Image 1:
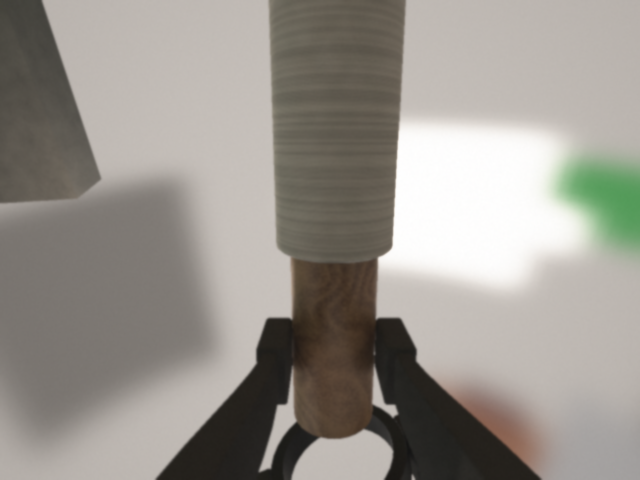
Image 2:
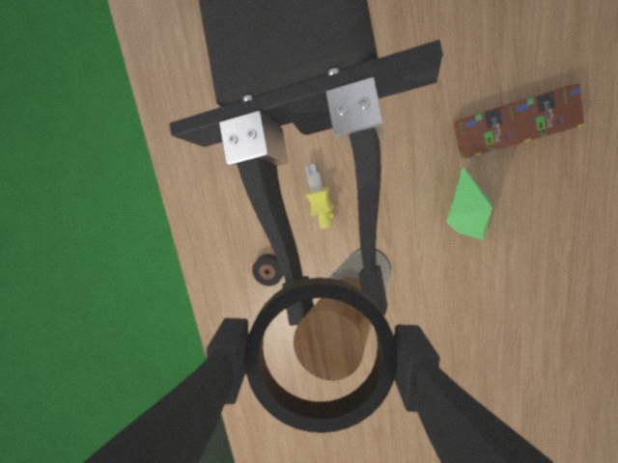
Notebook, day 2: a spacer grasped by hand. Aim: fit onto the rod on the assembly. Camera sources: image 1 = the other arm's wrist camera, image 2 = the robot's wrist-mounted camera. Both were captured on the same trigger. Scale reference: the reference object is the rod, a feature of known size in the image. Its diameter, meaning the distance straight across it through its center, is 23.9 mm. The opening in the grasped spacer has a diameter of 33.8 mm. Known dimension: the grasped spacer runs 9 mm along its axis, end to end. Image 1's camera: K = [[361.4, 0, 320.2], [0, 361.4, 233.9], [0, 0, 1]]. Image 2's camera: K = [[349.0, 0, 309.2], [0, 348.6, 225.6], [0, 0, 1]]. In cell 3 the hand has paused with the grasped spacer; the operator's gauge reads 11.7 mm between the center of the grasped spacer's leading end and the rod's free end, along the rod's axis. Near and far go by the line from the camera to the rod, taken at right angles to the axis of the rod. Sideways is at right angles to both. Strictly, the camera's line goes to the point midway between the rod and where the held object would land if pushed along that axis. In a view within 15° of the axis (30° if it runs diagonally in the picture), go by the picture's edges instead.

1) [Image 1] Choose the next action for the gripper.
Tilt the spacer's tail end 14° left and 3° towards the camera, pivoting on its leading end. Move the spacer 4.5 mm away from the camera. Then guide it straight on.
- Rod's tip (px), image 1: (332, 408)
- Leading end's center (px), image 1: (336, 451)
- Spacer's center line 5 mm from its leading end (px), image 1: (340, 464)
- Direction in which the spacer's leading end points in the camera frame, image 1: [-0.25, -0.93, -0.28]
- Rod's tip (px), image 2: (327, 345)
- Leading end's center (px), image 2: (320, 346)
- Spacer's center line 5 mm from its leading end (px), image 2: (320, 353)
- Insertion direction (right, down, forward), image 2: [0.26, -0.07, 0.96]
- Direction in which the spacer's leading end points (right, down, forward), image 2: [0.01, -0.06, 1.00]
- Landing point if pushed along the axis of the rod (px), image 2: (328, 332)
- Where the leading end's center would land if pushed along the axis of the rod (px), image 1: (337, 419)

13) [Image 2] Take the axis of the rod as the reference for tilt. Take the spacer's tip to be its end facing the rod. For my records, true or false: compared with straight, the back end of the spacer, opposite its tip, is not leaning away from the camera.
True
